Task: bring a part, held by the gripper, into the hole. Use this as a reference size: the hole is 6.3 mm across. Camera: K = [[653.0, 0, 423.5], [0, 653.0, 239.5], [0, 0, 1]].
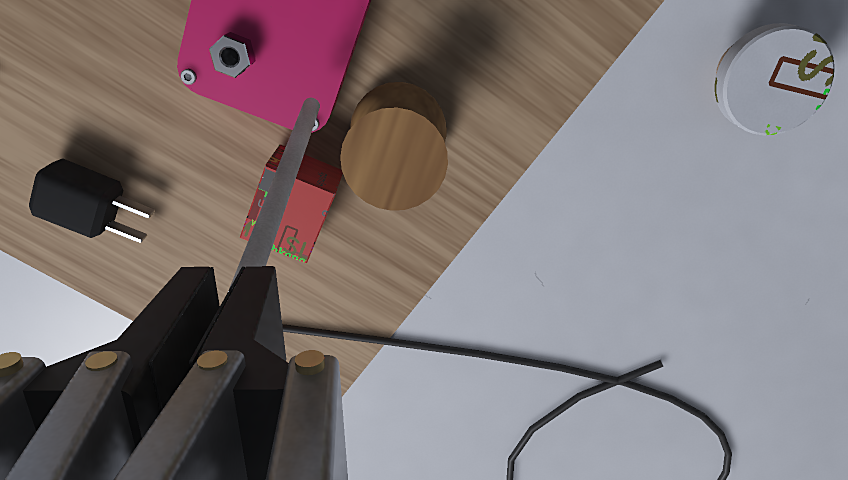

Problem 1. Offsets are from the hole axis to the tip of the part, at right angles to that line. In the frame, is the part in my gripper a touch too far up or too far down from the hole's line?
down

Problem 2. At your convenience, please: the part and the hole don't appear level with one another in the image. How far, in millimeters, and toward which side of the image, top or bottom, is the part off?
Toward the bottom, 16 mm

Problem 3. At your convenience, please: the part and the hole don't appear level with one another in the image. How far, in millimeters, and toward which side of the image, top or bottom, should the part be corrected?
Toward the top, 16 mm

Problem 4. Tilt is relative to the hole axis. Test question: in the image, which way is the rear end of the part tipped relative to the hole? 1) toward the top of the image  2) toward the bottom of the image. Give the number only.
2

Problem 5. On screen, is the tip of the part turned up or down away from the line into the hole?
up

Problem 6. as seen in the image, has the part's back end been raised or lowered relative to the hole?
it's been lowered.

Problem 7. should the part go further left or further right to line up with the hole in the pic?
further left

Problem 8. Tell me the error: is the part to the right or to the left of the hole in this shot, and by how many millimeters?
To the right, 30 millimeters
